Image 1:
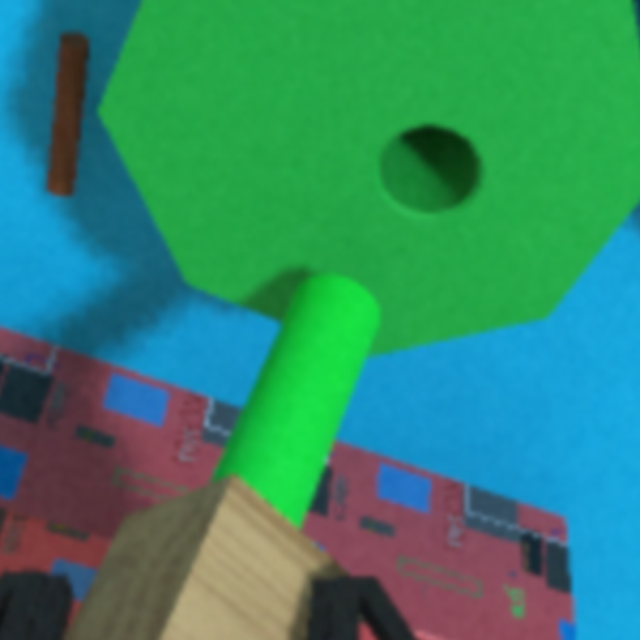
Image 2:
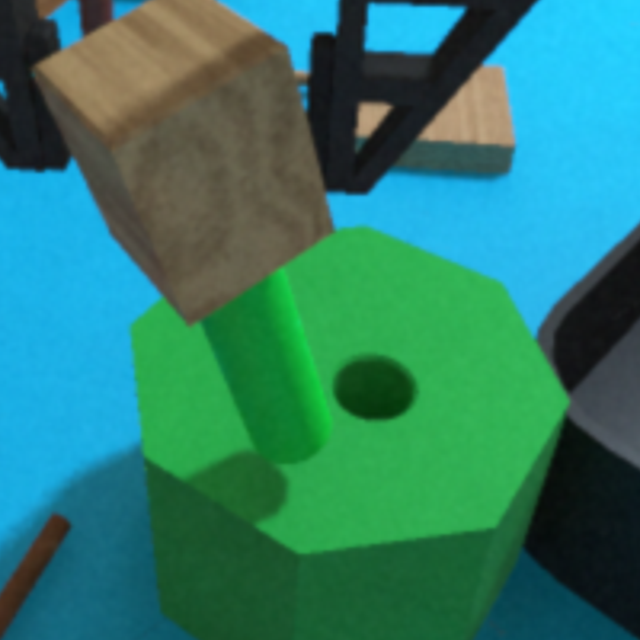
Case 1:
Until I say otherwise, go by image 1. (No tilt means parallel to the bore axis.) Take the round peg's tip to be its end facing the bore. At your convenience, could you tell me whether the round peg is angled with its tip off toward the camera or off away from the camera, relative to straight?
Toward
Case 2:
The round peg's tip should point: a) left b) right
a
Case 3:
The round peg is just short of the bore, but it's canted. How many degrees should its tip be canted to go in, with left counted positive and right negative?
+13°
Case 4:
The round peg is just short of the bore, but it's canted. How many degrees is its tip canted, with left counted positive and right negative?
-13°
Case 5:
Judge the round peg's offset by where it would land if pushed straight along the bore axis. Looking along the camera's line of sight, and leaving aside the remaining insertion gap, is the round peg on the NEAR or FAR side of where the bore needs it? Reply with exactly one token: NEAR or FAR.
FAR
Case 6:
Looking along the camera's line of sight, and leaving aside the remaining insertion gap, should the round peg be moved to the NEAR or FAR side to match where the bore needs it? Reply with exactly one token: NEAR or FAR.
NEAR
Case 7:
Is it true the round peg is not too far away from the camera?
No
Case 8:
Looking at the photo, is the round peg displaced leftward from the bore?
Yes
